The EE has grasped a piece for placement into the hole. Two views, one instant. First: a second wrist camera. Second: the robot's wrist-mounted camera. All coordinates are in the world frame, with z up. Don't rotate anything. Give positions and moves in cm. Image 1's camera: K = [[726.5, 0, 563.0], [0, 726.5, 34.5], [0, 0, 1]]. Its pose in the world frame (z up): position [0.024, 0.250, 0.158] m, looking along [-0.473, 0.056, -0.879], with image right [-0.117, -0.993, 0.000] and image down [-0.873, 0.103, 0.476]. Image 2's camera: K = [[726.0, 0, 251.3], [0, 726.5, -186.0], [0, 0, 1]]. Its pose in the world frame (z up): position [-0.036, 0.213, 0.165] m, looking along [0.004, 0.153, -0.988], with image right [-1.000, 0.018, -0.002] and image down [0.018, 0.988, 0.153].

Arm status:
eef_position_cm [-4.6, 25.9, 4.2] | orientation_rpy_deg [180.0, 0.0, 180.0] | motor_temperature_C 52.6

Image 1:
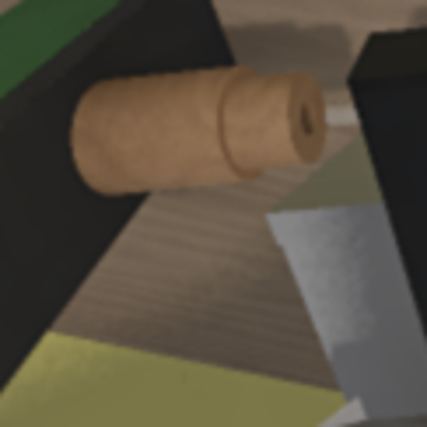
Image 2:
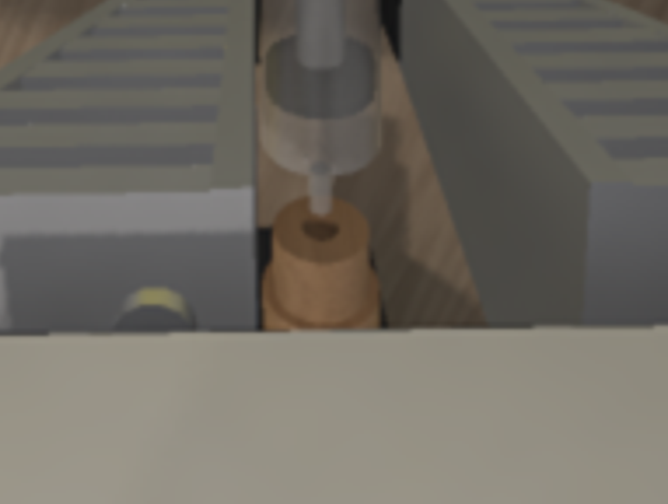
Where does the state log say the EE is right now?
[-4.6, 25.9, 4.2]
